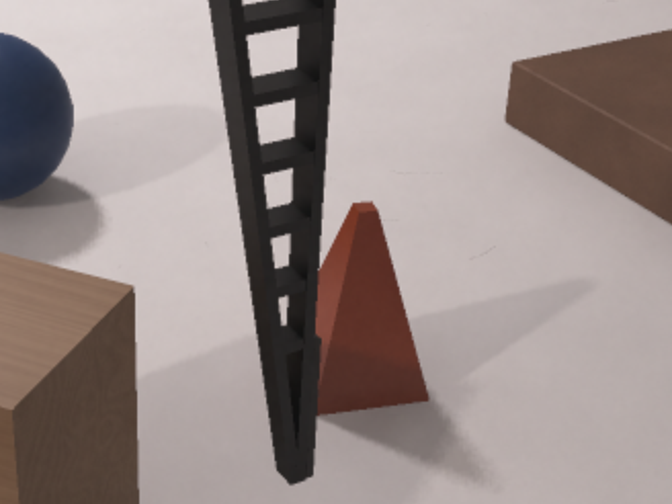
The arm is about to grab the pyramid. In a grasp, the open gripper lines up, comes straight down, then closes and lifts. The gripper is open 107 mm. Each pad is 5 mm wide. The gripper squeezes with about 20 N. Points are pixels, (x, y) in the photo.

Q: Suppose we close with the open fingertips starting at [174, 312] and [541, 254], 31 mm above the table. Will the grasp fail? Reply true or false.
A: false
